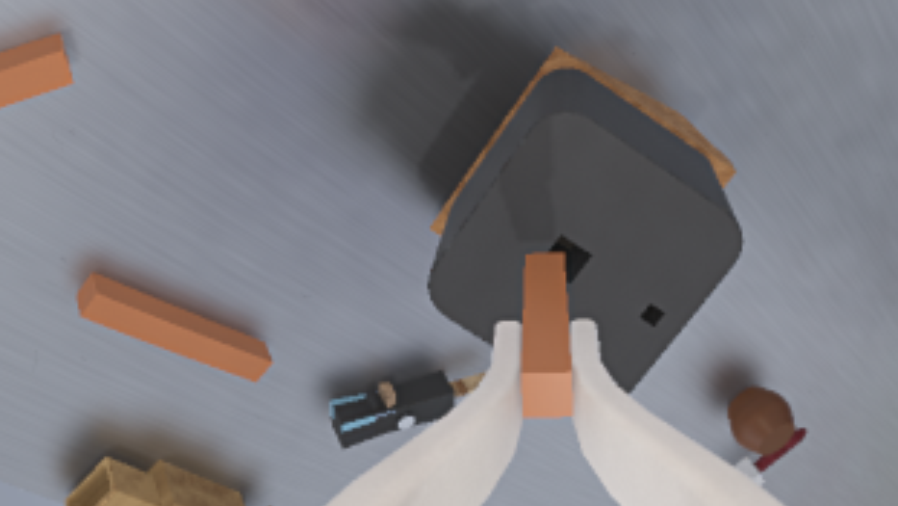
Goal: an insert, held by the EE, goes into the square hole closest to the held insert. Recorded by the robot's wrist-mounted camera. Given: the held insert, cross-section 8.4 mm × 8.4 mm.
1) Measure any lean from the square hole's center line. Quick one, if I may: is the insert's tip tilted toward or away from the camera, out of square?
Away
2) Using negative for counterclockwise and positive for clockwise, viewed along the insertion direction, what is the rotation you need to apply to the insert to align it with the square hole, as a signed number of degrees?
+35°
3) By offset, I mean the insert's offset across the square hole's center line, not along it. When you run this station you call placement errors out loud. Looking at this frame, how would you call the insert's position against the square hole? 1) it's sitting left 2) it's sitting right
1
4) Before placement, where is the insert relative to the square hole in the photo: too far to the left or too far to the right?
It's too far to the left.
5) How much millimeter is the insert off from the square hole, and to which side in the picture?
4.7 mm to the left
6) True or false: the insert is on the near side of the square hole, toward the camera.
True
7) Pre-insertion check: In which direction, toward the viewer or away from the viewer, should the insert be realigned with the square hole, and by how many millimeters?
Away from the viewer, 2.7 mm
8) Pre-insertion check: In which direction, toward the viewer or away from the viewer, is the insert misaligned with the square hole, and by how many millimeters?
Toward the viewer, 2.7 mm
